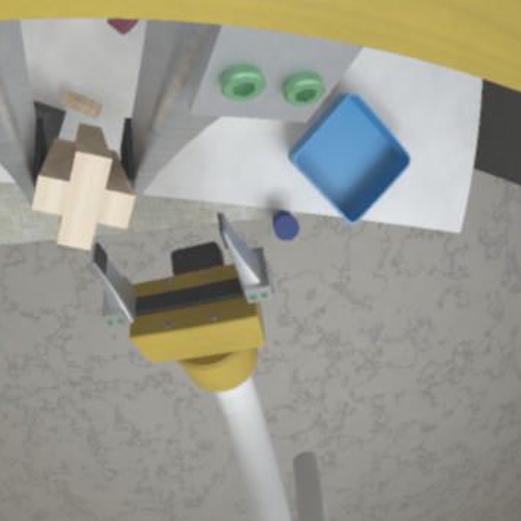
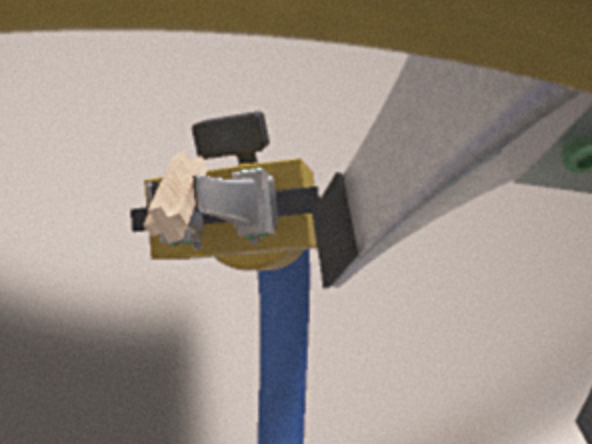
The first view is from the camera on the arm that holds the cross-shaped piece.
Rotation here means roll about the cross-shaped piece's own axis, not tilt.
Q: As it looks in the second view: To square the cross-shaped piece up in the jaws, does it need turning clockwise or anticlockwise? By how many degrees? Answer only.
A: 12° clockwise
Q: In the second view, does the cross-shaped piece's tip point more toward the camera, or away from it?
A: toward
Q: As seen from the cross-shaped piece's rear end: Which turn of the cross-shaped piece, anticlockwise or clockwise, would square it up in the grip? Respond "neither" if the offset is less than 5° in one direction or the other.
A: anticlockwise
